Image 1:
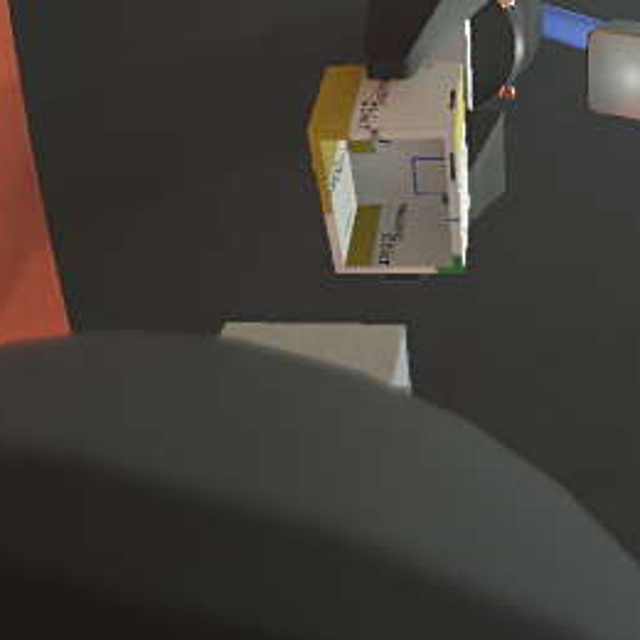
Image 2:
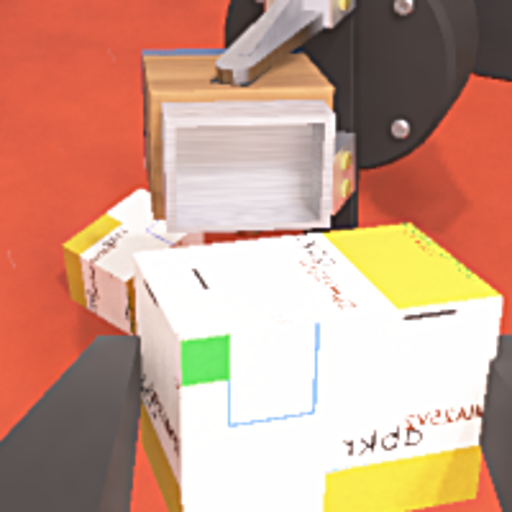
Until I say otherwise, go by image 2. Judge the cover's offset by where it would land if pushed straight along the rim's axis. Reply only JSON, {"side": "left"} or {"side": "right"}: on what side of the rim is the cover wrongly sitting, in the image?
{"side": "left"}
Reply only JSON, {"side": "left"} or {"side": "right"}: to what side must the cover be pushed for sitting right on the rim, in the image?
{"side": "right"}
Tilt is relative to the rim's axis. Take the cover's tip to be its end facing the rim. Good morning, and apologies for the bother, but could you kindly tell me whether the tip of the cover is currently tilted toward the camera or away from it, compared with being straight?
Toward
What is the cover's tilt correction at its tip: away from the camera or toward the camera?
The tip needs 4° away from the camera.
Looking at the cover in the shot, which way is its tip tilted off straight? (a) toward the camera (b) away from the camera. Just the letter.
a
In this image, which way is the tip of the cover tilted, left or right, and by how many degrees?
Left, 9 degrees
